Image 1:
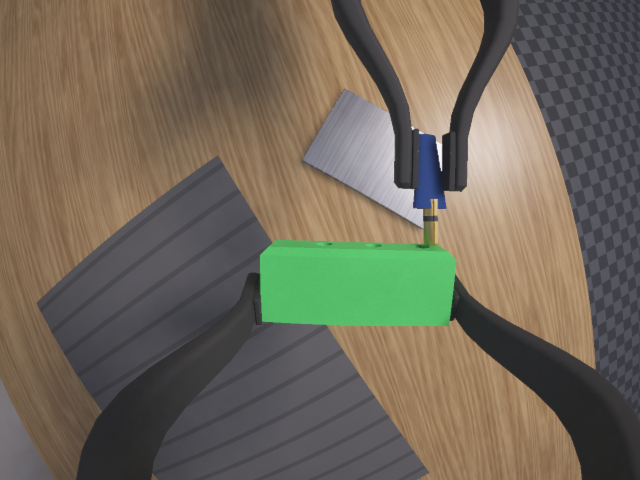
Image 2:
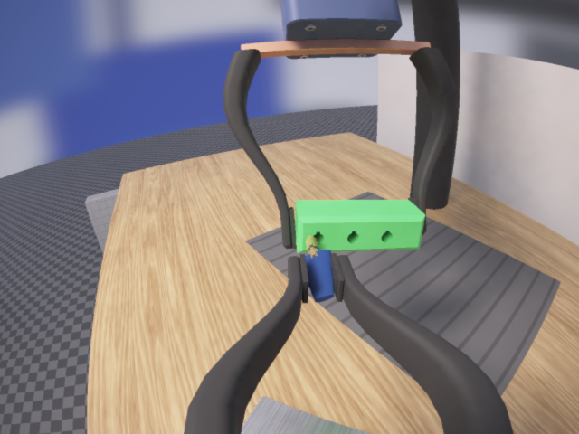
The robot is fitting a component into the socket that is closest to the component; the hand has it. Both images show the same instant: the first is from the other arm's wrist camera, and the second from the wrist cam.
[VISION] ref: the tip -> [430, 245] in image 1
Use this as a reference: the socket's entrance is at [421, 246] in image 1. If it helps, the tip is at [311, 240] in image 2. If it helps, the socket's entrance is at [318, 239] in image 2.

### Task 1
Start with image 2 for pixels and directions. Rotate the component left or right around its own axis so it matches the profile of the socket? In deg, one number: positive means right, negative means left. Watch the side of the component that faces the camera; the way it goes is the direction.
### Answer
+22
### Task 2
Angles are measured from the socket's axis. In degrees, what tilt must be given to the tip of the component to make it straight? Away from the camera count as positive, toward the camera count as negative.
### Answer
+8°
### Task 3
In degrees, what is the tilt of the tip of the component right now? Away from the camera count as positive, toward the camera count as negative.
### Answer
-8°
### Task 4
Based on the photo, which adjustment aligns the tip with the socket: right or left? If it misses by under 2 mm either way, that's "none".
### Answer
Right
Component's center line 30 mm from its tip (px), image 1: [428, 157]
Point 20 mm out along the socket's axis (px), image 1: [424, 186]
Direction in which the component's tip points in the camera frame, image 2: [-0.07, -0.49, 0.87]
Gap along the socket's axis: 0.04 cm
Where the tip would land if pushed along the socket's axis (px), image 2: [311, 239]
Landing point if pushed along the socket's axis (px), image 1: [430, 246]
